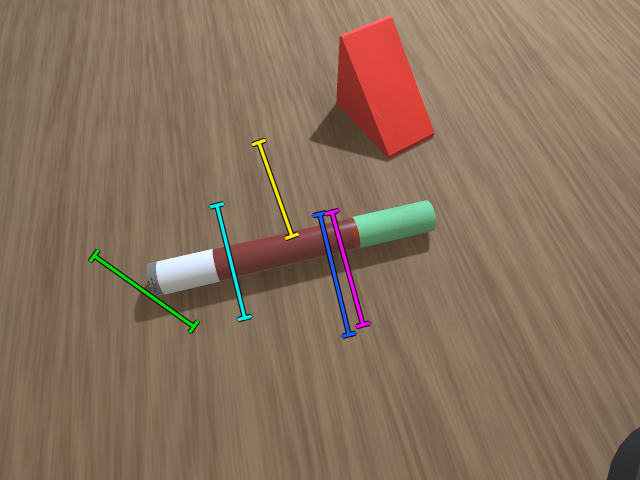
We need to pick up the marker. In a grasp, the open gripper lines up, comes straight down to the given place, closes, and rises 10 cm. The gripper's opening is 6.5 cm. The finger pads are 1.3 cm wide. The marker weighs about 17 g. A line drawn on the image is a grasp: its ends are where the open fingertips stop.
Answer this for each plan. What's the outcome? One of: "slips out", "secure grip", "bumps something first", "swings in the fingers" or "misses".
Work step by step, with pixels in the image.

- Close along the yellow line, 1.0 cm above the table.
Open fingertips: (258, 142) and (291, 236)
Way in: a finger hits the marker at (282, 238).
Answer: bumps something first
